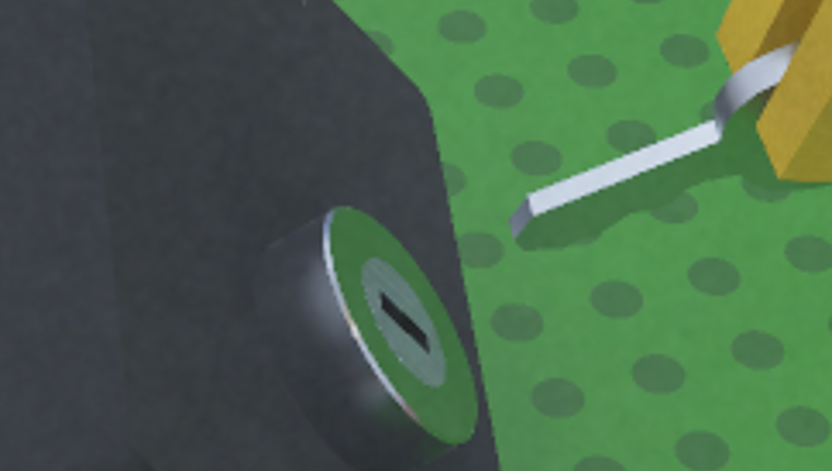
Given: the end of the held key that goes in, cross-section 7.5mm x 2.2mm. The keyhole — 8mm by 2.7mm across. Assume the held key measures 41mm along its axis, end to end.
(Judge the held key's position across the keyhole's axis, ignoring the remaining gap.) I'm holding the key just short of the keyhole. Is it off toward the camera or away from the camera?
It's off away from the camera.

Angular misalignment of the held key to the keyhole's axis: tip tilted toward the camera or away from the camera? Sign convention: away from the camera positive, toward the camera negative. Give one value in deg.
-5

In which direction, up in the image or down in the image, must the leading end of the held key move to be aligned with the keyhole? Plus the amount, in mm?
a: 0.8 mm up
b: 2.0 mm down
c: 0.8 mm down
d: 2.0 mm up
b

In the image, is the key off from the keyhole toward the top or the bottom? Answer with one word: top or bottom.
top

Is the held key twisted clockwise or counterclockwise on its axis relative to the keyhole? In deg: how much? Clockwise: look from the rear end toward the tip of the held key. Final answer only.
counterclockwise, 13°

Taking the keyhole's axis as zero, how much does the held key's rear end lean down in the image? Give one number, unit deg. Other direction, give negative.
7

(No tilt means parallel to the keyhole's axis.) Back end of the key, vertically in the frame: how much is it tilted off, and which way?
7°, down

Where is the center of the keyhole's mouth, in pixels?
[404, 322]

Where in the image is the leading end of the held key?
[515, 235]

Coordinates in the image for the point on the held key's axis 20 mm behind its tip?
[718, 153]

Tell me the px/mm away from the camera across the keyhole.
3.6

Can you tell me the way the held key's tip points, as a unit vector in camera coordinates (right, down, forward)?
[-0.89, 0.35, 0.31]

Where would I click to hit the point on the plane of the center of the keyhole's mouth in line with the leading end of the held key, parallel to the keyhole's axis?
[398, 301]

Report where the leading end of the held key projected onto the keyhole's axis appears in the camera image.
[522, 256]

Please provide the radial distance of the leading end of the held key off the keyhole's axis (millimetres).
2.5 mm
